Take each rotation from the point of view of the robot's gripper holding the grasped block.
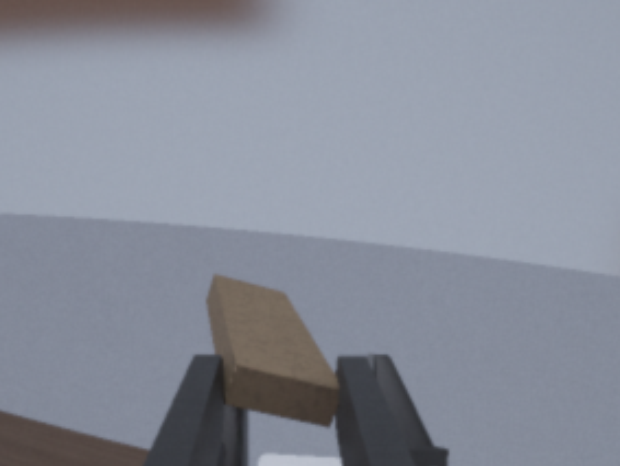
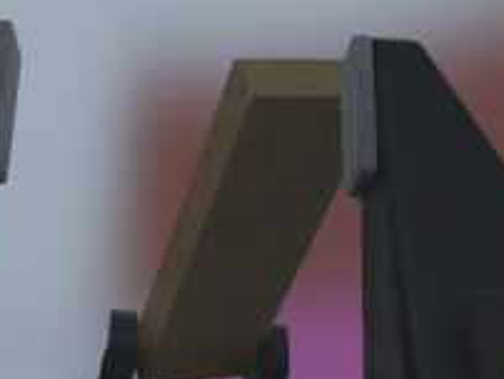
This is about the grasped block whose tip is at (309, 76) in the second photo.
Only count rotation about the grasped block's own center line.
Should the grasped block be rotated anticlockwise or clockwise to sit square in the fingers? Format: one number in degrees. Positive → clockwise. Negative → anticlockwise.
-17

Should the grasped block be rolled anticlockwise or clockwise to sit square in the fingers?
anticlockwise

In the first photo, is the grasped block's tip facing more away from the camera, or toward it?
away
